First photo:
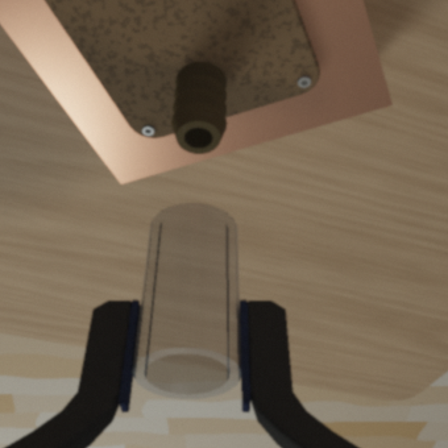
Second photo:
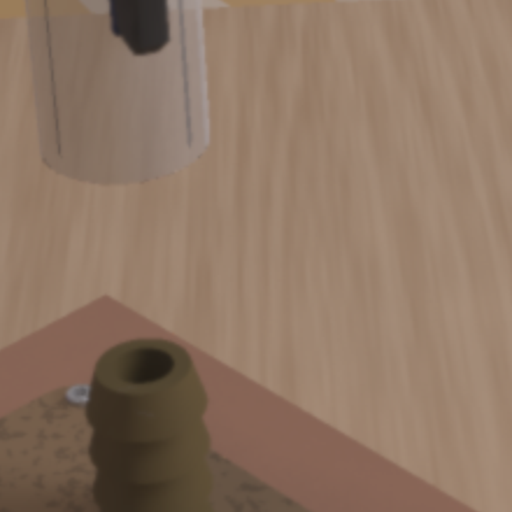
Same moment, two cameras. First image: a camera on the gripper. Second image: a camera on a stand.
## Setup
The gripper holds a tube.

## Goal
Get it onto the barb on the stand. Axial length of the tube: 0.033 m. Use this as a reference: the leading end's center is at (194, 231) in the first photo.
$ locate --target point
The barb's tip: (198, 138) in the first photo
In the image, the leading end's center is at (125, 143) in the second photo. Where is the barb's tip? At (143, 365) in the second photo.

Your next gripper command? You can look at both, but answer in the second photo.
It's lined up and straight, so guide it straight on.
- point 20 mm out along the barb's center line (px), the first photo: (195, 194)
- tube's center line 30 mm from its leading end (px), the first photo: (187, 358)
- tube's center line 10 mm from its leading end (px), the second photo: (118, 67)
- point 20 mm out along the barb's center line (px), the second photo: (131, 224)
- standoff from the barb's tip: 31.0 mm
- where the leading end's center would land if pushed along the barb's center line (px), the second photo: (143, 365)
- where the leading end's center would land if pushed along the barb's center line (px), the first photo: (198, 138)
